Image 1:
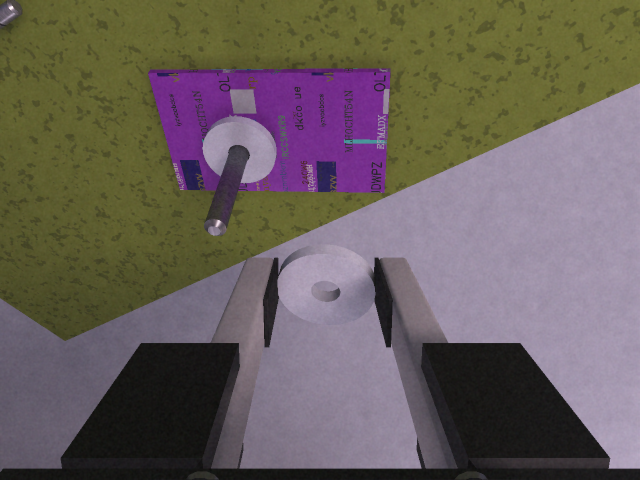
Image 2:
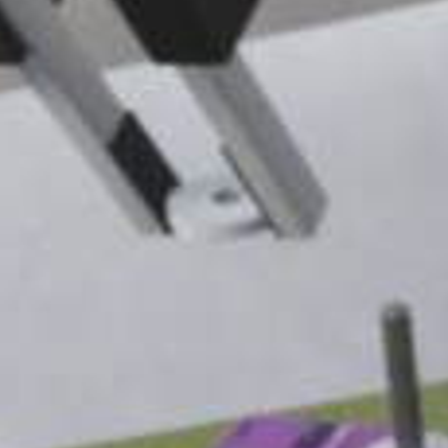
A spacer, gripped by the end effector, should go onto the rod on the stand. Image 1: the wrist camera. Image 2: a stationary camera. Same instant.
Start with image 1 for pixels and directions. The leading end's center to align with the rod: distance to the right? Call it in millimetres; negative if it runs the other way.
-42.4
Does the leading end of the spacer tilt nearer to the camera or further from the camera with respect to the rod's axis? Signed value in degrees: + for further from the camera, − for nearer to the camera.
3
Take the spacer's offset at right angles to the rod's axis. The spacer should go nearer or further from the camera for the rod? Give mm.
Further, 12.2 mm.
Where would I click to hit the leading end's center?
(327, 280)
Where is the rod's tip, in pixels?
(214, 231)
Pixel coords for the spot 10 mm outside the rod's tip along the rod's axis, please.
(208, 249)
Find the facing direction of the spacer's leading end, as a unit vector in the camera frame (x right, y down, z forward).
[0.10, -0.63, 0.77]
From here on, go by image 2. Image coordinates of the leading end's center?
(232, 212)
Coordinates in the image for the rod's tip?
(394, 304)
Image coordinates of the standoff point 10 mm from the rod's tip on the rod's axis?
(390, 271)
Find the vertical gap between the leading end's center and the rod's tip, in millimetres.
24.7
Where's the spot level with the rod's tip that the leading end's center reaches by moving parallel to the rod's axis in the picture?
(243, 293)
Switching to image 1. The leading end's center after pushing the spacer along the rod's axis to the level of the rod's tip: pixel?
(331, 230)
